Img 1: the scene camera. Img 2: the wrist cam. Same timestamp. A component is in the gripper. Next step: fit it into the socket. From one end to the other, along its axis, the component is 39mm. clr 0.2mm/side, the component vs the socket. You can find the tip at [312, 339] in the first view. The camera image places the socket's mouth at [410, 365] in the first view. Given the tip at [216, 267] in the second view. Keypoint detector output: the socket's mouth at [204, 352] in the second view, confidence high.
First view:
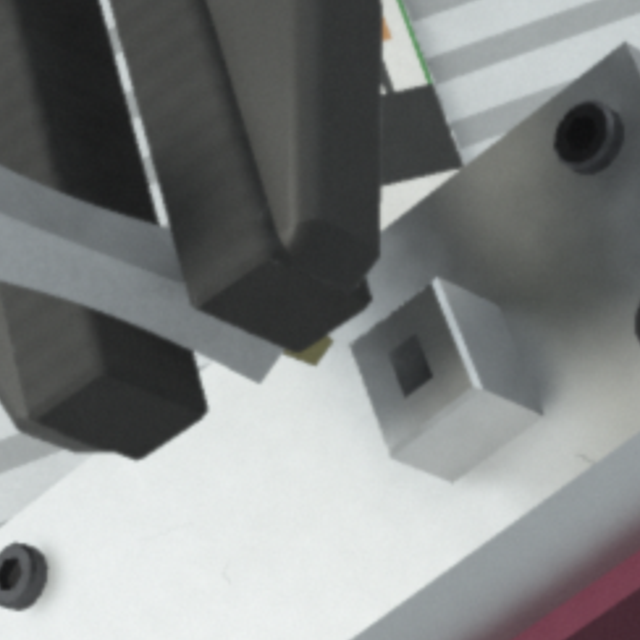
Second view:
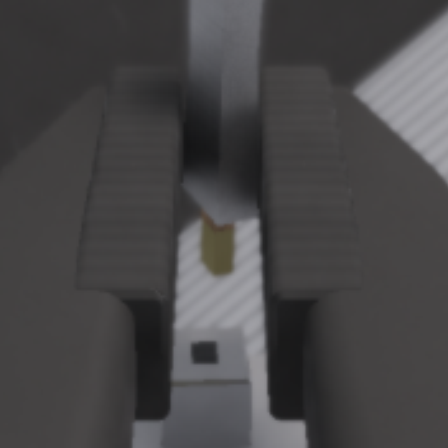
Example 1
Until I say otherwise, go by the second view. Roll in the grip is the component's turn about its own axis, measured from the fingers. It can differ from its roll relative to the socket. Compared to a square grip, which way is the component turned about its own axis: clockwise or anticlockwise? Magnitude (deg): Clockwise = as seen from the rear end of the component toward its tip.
anticlockwise, 23 degrees

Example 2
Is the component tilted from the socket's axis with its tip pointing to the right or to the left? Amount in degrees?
left, 1 degree

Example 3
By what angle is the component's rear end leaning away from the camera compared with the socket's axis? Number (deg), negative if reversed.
+1

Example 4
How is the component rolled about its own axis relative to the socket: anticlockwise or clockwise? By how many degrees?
anticlockwise, 19 degrees

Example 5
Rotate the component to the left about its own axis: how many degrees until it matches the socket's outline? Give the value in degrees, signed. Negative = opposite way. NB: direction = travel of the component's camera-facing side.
+19

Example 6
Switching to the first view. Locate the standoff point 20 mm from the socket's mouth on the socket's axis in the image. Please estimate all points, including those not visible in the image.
[227, 285]

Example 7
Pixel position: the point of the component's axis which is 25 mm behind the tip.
[61, 244]

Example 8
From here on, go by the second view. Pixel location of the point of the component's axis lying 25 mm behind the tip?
[223, 32]

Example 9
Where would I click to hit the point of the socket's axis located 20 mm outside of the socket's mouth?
[205, 177]

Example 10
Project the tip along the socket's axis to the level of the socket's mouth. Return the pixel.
[216, 351]

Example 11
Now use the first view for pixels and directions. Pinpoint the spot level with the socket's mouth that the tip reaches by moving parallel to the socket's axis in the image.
[399, 377]
